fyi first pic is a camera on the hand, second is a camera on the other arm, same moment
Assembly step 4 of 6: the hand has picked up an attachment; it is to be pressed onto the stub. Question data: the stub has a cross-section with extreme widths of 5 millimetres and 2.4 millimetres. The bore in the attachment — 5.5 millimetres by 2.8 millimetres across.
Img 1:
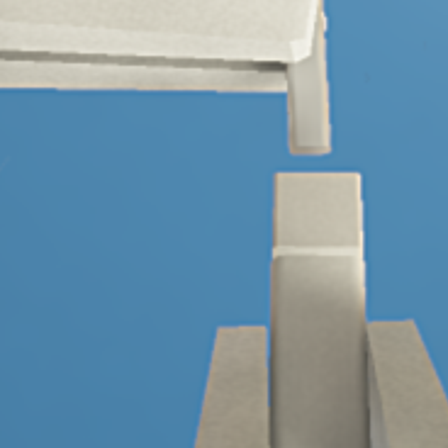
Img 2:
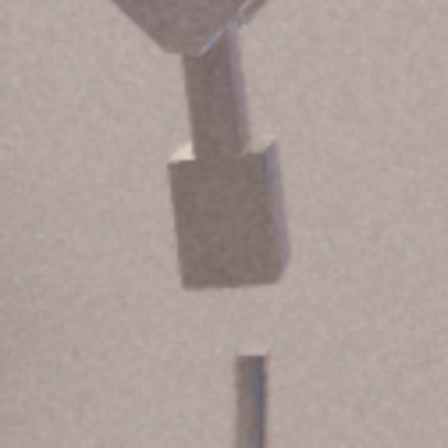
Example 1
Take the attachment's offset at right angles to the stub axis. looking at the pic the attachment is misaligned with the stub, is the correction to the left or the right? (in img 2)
to the right

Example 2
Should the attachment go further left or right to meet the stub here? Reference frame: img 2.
right

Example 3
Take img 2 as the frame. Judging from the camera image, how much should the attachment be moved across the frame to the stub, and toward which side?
1 mm toward the right

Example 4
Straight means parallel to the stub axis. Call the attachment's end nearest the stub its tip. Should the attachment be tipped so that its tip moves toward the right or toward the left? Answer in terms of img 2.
Its tip should move toward the left.

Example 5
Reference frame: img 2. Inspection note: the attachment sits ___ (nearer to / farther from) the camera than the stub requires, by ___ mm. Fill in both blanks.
Farther from, 1 mm

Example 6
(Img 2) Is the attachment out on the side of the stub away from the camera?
Yes

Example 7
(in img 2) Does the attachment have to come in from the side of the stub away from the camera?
Yes
